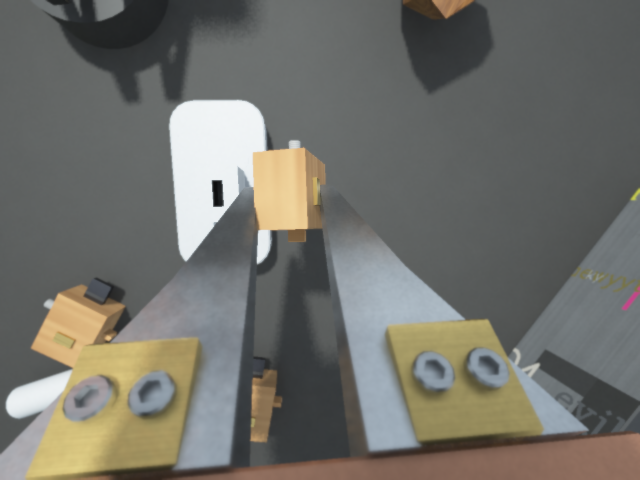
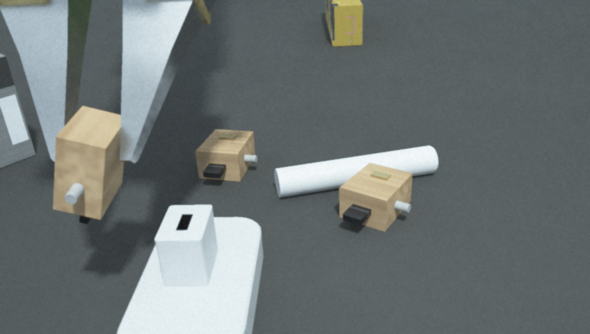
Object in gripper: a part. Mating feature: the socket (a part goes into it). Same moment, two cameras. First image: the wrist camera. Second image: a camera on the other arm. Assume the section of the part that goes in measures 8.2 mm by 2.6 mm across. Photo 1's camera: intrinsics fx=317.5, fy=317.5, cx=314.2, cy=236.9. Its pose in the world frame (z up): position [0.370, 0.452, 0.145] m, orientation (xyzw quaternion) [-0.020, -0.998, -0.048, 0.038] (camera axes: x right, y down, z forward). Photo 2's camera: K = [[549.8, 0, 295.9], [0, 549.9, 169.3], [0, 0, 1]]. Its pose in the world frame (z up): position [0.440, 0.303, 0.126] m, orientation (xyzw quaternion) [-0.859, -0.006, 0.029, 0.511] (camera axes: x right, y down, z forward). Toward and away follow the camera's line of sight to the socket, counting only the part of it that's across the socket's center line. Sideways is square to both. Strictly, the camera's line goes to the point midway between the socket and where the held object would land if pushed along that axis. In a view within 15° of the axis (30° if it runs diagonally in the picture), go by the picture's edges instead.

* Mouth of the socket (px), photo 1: (217, 193)
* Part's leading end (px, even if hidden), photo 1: (310, 199)
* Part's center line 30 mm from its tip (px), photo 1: (284, 191)
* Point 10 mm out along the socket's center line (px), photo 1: (210, 192)
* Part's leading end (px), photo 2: (88, 216)
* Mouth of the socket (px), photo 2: (184, 222)
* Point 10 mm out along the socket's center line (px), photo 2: (180, 194)
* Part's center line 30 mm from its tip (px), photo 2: (92, 137)
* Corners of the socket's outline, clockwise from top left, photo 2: (182, 214), (193, 213), (187, 230), (175, 230)
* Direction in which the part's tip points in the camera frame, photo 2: [-0.24, 0.82, 0.52]
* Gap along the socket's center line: 0.7 mm
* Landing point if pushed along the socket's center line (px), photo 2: (88, 218)
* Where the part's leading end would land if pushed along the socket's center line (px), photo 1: (310, 199)
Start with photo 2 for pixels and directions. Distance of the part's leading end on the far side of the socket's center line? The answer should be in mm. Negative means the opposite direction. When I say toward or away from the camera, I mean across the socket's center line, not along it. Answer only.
15.5
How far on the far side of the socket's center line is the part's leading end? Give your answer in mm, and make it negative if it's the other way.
15.5
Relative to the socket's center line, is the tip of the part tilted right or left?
Left
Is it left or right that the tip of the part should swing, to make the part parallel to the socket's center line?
Right
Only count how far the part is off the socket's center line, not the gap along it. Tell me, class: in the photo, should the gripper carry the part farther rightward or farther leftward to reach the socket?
It should carry it farther rightward.
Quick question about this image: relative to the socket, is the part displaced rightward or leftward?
It's displaced leftward.
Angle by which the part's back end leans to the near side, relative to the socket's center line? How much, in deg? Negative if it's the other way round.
10
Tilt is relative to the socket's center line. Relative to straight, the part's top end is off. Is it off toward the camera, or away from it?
toward
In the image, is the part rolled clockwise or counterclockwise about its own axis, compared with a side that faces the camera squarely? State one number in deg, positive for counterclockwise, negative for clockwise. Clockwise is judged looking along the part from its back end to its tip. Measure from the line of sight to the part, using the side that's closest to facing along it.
-18
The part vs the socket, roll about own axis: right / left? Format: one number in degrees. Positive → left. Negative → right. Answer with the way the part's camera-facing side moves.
0
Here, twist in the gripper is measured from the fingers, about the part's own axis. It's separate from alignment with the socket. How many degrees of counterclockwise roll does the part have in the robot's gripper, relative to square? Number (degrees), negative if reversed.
0
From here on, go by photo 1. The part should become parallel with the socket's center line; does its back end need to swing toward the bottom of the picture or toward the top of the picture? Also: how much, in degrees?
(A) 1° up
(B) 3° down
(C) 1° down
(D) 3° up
B
